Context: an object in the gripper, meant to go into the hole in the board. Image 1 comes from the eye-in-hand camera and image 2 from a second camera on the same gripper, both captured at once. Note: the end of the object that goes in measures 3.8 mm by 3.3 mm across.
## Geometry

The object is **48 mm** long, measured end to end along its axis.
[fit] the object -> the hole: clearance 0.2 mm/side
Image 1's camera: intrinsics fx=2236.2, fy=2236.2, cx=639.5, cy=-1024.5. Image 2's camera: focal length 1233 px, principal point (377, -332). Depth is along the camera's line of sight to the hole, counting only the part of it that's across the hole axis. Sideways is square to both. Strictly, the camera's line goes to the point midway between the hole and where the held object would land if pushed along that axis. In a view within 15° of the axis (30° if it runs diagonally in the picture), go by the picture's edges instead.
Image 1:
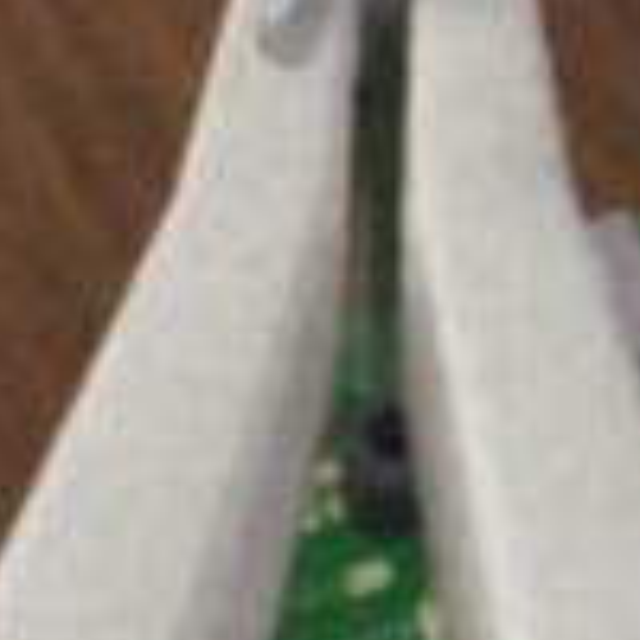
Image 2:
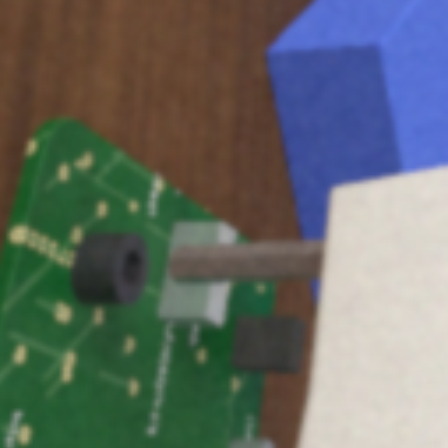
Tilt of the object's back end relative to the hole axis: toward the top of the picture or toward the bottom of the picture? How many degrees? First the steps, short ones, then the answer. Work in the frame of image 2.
Tip at (175, 265)
10 mm back along its center line: (258, 262)
If it were straight, that would be at (259, 264)
The difference has a component of 2.5 px toward the top of the picture
At about 10.57 px/mm, that's 2.5 / 10.57 = 0.2 mm
Its back end leans asin(0.2 / 10) = 1° that way, so its tip points toward the bottom of the picture
Answer: 1° up
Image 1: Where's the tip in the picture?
(379, 376)
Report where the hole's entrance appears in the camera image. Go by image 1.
(393, 432)
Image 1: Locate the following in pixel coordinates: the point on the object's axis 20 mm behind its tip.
(380, 155)
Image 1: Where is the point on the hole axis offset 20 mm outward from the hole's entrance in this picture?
(405, 220)
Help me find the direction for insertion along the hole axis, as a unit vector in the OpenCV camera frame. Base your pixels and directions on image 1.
[-0.08, 0.93, 0.37]
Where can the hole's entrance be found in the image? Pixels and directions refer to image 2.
(132, 268)
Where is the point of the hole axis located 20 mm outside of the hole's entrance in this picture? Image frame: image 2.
(298, 268)
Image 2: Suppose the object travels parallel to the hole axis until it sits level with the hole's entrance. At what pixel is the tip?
(127, 265)
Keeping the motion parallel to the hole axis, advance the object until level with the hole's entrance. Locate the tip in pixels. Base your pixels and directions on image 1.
(376, 437)
